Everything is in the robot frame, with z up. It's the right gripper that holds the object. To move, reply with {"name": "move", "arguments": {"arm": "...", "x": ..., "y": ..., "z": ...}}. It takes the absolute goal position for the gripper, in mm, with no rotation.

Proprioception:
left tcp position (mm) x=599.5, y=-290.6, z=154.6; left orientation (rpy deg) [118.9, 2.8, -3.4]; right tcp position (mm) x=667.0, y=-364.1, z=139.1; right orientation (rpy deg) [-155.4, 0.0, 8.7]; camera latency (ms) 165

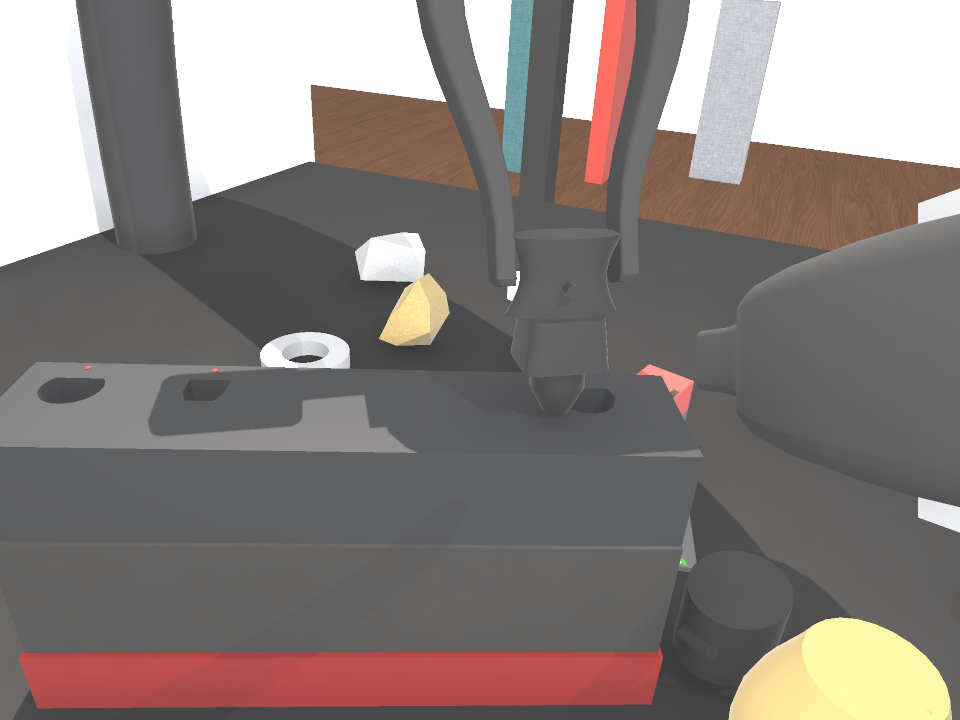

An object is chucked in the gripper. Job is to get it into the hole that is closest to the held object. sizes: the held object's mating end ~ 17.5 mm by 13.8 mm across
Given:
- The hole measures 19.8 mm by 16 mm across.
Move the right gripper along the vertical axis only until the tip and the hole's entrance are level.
{"name": "move", "arguments": {"arm": "right", "x": 667.0, "y": -364.1, "z": 136.7}}
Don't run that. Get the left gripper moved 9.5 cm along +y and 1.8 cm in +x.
{"name": "move", "arguments": {"arm": "left", "x": 617.5, "y": -195.6, "z": 154.6}}
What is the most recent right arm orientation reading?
[-155.4, 0.0, 8.7]
